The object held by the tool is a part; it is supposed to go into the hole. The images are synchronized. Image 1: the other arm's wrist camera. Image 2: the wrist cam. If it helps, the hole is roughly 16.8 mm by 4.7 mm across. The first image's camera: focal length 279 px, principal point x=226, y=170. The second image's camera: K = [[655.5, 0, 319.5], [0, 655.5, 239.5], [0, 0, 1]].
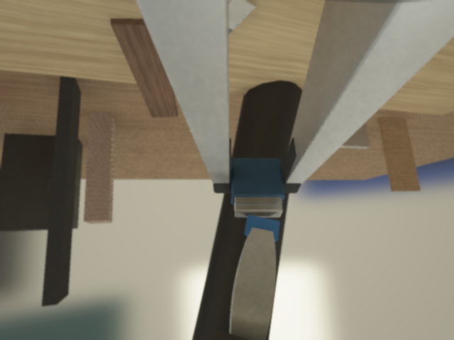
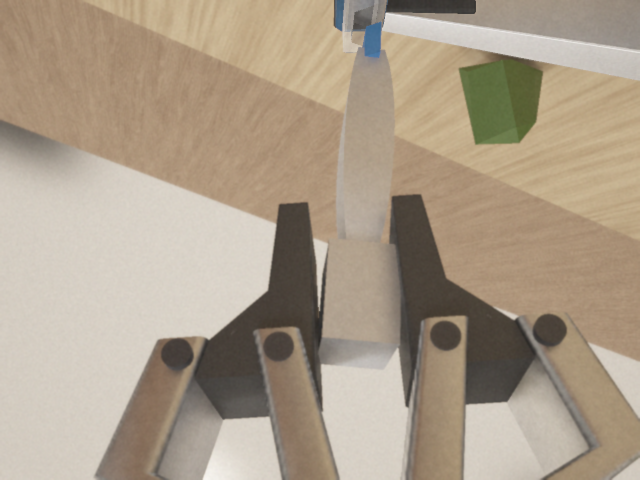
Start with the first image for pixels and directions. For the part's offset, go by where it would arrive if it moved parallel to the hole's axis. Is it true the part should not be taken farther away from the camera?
No

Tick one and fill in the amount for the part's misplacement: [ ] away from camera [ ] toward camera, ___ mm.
Toward camera, 1.1 mm

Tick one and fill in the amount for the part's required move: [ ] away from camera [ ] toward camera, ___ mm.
Away from camera, 1.1 mm

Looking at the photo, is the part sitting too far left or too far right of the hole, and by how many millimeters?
Too far right, 2.0 mm

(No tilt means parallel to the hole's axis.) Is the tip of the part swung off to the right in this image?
Yes.

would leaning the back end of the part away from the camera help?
no

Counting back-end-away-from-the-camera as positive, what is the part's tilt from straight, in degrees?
3.7 degrees

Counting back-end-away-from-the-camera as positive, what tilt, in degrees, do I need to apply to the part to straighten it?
-3.7 degrees
